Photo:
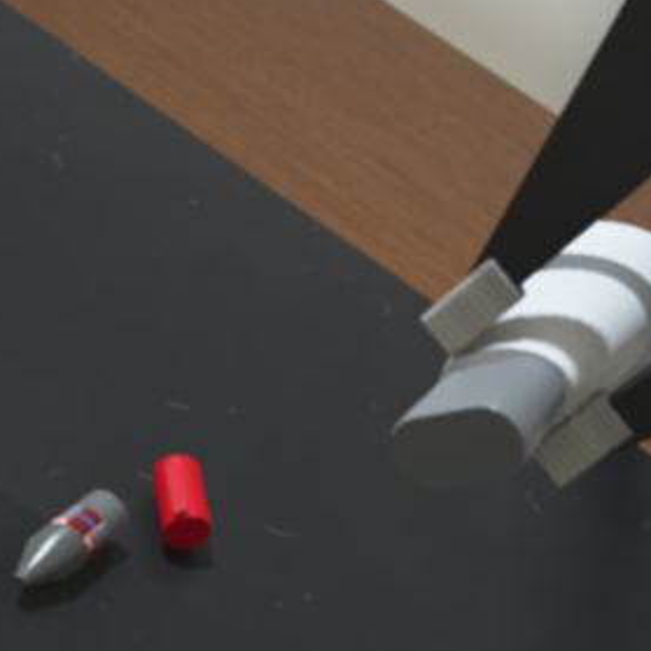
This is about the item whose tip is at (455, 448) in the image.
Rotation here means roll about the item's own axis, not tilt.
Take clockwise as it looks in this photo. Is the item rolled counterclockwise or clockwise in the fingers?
clockwise

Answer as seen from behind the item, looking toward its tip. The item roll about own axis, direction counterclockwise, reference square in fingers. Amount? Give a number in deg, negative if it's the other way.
+24

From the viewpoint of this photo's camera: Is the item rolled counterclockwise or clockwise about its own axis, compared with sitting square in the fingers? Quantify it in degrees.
24 deg clockwise

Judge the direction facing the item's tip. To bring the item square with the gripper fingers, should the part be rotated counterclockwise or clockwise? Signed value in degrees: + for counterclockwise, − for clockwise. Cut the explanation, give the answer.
+24
